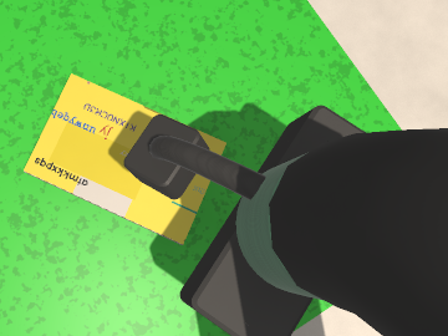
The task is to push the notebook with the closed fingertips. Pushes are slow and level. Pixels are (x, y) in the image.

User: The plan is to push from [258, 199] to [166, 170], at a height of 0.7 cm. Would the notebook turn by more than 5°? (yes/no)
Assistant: no
